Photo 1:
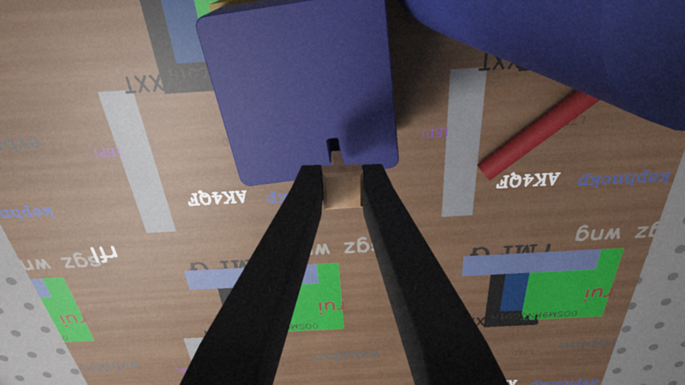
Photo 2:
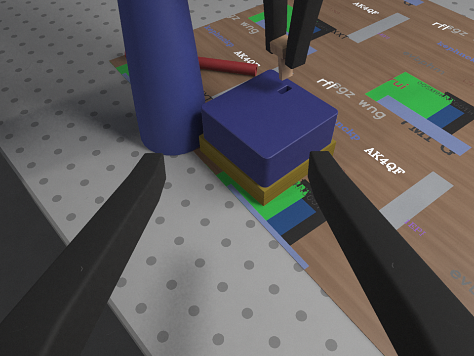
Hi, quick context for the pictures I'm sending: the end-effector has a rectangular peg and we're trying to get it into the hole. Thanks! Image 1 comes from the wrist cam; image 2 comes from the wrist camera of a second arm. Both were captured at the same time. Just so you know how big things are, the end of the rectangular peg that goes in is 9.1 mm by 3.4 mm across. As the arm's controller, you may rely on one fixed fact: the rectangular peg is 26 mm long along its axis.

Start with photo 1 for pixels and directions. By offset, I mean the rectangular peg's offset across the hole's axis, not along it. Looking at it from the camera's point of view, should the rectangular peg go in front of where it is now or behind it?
front
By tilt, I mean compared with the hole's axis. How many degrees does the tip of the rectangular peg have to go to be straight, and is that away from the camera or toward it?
5°, toward the camera
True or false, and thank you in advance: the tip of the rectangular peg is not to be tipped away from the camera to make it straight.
True
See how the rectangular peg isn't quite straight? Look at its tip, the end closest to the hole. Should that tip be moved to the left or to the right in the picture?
Right
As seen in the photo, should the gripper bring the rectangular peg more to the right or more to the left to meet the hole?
It should bring it more to the left.
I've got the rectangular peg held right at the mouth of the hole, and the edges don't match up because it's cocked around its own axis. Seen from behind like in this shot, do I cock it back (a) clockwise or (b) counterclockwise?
b
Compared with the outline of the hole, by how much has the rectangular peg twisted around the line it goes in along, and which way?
Clockwise, 7°.
